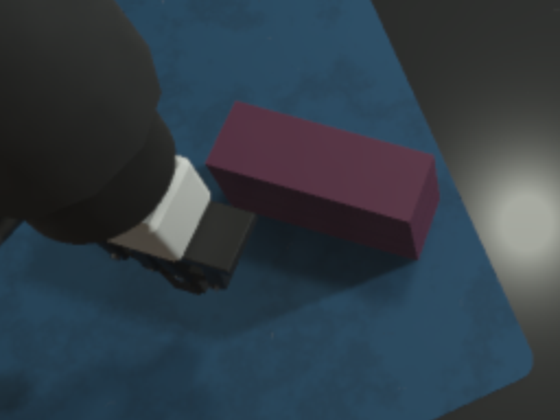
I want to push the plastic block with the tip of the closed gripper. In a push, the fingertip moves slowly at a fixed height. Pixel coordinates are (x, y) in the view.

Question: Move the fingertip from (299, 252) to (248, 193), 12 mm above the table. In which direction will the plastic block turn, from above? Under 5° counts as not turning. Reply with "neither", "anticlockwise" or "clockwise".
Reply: clockwise
